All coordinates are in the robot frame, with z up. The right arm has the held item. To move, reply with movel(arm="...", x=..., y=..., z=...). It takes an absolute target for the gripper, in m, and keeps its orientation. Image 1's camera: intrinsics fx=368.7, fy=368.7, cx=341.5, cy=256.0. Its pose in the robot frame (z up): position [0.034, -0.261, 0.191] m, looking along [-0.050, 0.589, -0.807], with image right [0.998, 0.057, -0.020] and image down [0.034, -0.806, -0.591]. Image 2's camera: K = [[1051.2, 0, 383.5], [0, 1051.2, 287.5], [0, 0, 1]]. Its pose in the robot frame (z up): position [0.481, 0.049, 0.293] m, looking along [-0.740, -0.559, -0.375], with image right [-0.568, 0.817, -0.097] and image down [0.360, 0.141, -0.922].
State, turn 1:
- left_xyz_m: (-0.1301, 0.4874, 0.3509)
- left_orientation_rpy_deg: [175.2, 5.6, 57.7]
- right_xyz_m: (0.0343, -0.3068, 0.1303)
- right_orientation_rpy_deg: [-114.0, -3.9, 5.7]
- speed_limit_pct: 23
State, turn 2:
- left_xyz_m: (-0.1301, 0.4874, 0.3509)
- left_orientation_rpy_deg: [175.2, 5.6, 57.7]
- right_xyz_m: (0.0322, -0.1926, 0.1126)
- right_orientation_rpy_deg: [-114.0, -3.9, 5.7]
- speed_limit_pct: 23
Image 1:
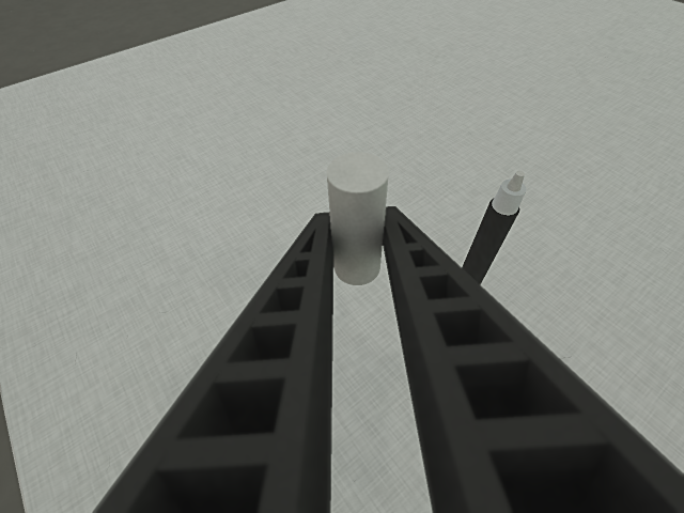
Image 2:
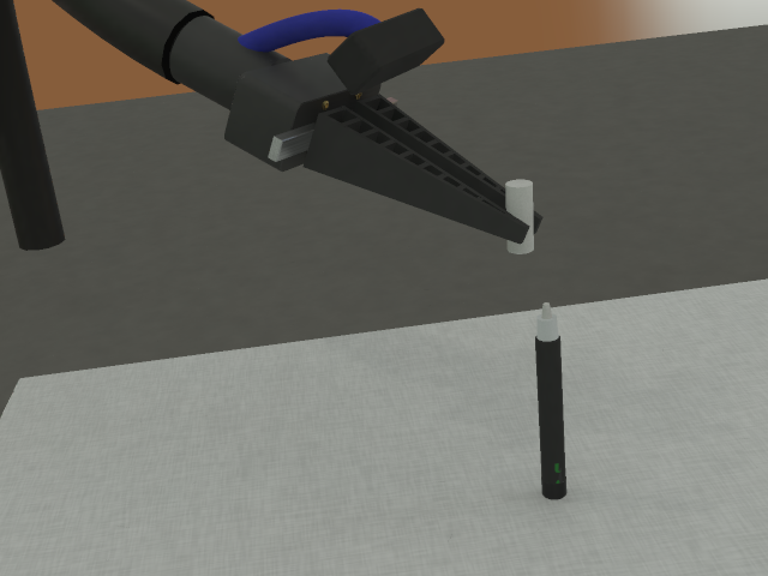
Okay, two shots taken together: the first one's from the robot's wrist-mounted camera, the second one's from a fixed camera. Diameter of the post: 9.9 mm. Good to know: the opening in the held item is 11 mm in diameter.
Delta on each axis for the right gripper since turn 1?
(-0.0021, 0.1142, -0.0177)
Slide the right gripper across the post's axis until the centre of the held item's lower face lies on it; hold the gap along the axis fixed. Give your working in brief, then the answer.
Now at (0.0322, -0.1926, 0.1126)
Move by (0.0569, 0.0432, 0.0000)
x: 0.0322 + 0.0569 = 0.0891
y: -0.1926 + 0.0432 = -0.1494
z: 0.1126 + 0.0000 = 0.1126
=> movel(arm="right", x=0.0891, y=-0.1494, z=0.1126)
